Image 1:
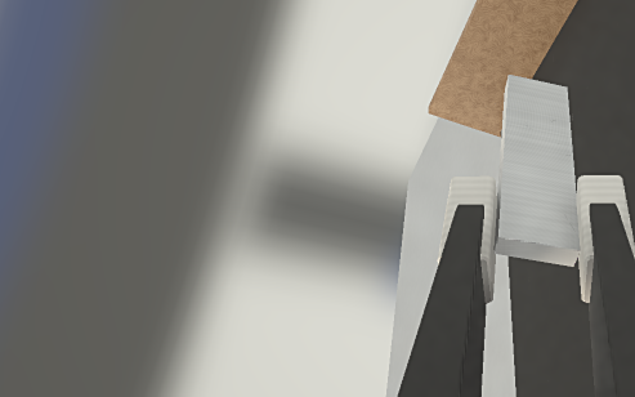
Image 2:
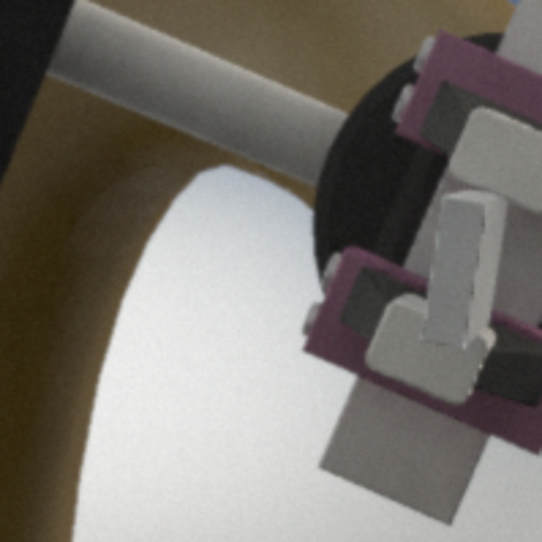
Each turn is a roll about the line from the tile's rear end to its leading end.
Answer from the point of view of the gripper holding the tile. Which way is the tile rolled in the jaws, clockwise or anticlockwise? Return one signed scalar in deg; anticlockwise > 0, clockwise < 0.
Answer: -15
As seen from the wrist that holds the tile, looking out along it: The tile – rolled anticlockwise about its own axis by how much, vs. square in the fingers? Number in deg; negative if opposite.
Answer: -15
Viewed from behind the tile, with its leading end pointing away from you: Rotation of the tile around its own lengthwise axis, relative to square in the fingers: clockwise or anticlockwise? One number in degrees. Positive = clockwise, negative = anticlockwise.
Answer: 15
